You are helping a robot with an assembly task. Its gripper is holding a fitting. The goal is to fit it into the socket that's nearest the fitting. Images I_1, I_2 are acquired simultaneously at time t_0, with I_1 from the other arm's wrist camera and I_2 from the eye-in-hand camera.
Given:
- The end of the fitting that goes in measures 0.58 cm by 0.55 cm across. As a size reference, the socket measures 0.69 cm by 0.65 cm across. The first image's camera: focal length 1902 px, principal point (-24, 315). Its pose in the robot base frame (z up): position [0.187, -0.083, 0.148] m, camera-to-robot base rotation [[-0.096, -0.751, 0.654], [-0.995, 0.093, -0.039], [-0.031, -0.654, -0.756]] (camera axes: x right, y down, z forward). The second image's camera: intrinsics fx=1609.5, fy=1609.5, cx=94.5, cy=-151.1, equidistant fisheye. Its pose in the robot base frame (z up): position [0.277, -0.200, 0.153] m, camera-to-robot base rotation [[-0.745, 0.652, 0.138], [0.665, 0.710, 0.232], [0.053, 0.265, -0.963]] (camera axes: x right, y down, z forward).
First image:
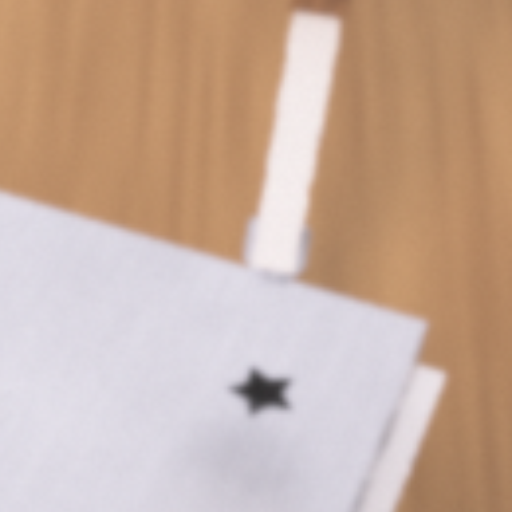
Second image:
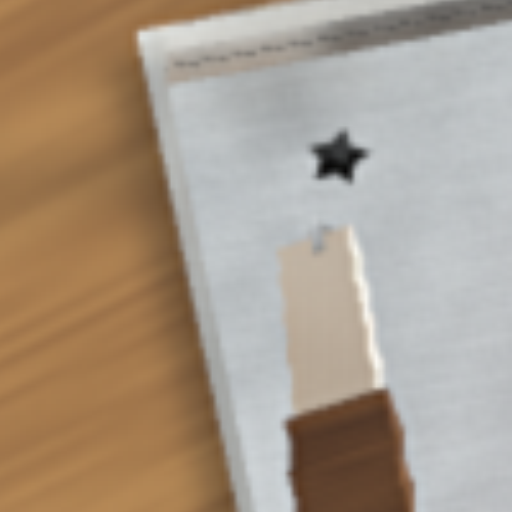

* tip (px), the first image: (271, 279)
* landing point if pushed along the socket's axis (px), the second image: (306, 178)
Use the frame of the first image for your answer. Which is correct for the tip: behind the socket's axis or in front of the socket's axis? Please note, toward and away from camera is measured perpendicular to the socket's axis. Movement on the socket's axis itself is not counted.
behind
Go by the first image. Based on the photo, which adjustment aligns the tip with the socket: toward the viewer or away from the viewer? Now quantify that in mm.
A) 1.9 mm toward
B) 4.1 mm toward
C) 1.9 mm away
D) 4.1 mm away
B
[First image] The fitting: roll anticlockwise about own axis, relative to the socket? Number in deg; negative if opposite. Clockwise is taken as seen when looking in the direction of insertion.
10.5
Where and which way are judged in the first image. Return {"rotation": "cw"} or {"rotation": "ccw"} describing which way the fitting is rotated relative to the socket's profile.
{"rotation": "ccw"}
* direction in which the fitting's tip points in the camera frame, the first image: [-0.02, 0.72, 0.70]
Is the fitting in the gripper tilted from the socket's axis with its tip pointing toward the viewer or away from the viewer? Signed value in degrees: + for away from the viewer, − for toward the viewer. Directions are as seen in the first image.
-0.3
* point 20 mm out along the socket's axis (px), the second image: (358, 251)
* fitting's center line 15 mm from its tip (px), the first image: (292, 159)
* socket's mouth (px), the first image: (262, 391)
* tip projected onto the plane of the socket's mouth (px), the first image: (258, 361)
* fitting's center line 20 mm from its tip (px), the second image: (330, 335)
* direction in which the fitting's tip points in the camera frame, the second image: [0.05, -0.27, 0.96]
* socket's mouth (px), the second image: (338, 158)
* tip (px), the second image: (315, 230)
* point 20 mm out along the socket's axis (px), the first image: (287, 243)
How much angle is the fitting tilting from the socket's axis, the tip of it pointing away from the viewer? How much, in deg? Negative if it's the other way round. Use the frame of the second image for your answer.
0.7
